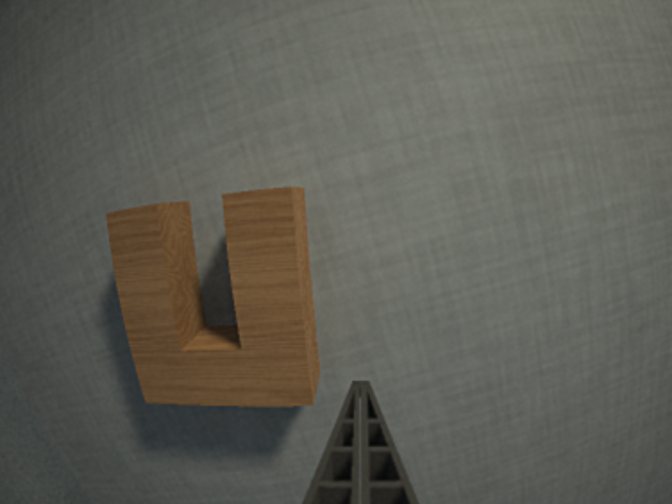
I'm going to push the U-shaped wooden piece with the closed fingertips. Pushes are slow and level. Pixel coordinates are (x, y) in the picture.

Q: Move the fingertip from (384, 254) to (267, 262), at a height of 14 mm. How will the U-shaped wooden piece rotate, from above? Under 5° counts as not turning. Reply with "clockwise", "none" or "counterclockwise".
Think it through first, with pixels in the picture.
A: In the picture, it goes mostly left.
The center of mass is at (217, 308).
The push's line passes above the center of mass.
Pushing left, above the center of mass, turns it counterclockwise.
Answer: counterclockwise
